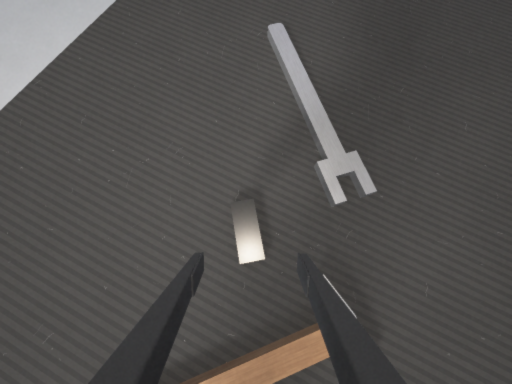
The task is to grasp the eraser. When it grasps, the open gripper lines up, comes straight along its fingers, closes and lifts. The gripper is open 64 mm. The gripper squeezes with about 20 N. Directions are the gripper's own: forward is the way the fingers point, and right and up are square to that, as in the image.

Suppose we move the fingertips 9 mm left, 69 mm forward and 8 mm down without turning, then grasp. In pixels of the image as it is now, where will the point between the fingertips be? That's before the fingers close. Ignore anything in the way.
[242, 232]

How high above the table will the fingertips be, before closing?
6 mm

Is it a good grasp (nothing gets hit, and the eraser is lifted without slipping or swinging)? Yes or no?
Yes
